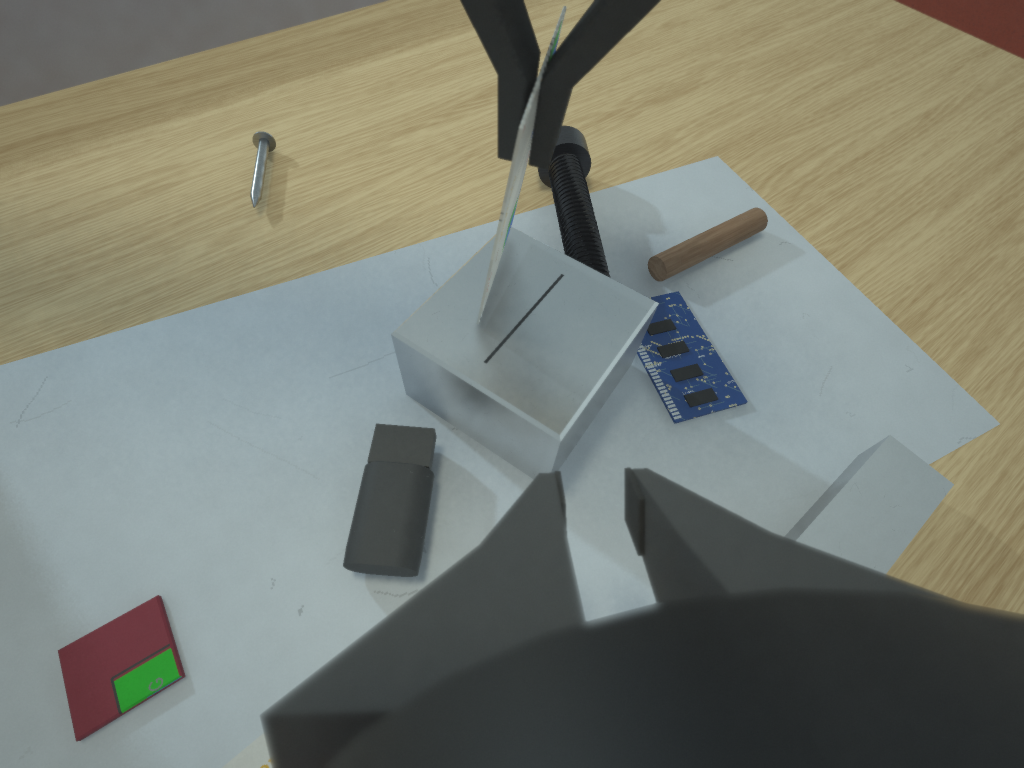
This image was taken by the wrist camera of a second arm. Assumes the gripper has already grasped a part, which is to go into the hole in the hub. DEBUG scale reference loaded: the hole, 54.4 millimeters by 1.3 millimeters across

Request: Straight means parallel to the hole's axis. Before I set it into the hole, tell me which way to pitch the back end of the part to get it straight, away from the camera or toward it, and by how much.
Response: Away from the camera by 5°

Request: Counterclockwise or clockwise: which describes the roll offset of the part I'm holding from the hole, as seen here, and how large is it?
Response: Counterclockwise, 21°.

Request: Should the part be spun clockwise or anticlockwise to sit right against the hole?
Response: clockwise

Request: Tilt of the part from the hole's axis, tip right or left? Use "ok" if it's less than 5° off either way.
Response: Left

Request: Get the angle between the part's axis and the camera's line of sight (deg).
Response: 39

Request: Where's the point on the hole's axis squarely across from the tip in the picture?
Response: [526, 310]

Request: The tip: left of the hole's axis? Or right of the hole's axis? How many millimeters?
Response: 13.4 mm left

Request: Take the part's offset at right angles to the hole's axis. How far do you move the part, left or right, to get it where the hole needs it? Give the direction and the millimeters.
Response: 13.4 mm right

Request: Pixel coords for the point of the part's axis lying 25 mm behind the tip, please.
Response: [505, 227]

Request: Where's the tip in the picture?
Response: [495, 270]

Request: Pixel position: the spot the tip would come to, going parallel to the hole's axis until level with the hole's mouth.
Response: [495, 276]

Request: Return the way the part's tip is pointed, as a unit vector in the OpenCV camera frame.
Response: [-0.18, 0.42, 0.89]

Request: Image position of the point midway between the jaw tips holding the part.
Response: [529, 146]

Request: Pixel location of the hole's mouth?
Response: [526, 316]

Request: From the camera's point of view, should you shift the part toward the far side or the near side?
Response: The near side

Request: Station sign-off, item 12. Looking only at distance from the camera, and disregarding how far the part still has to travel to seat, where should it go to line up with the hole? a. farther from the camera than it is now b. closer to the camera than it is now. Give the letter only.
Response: b
